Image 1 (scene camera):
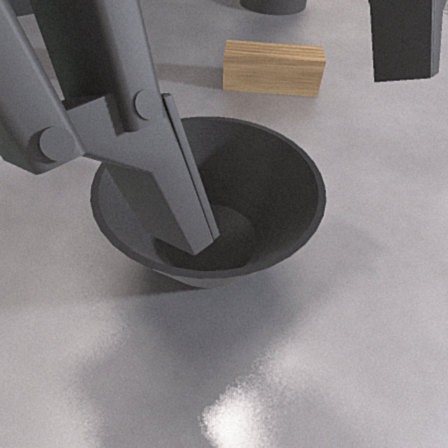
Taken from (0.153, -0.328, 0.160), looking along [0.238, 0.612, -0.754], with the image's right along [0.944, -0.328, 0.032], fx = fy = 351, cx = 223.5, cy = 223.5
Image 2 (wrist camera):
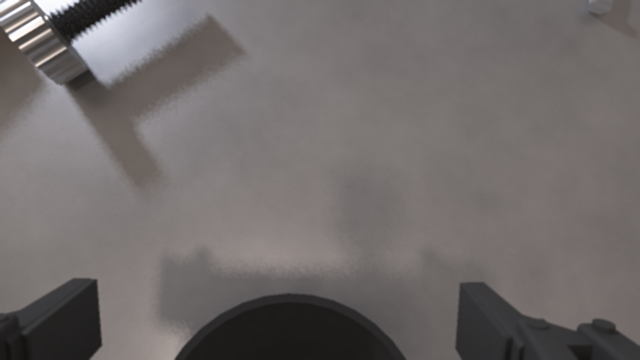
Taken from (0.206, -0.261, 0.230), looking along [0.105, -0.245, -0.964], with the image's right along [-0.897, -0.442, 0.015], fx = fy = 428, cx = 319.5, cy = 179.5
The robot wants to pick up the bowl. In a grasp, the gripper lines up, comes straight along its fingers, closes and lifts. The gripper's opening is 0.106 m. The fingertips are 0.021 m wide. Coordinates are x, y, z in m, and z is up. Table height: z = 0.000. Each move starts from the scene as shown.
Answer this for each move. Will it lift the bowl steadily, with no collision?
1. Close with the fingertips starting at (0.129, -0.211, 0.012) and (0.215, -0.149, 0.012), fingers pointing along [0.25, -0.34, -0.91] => No.
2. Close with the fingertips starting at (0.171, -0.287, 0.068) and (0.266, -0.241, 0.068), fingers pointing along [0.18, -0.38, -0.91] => No.
